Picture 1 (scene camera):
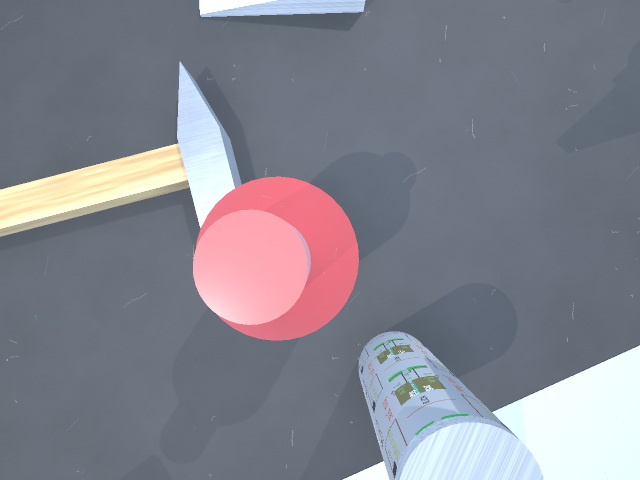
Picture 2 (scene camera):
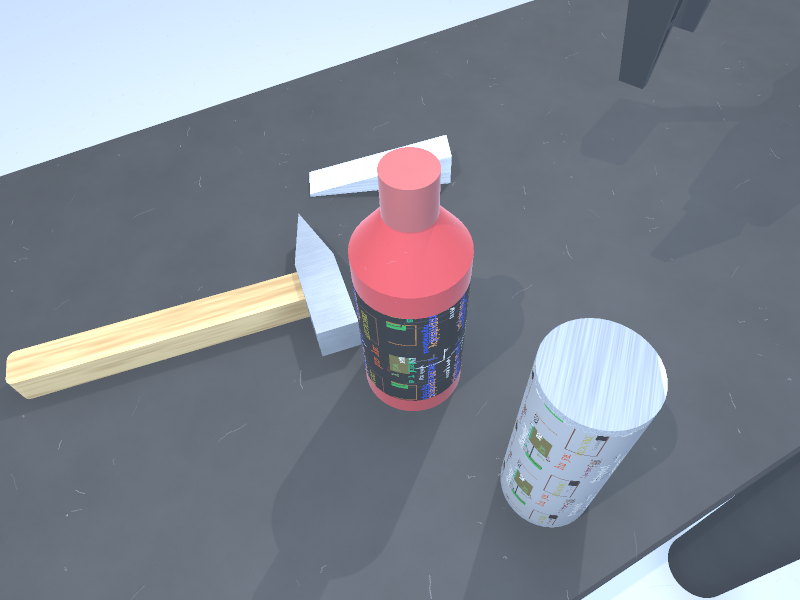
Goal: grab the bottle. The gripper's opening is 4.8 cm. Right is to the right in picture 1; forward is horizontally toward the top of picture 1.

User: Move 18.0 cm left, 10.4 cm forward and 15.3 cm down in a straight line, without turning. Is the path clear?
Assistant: Yes.
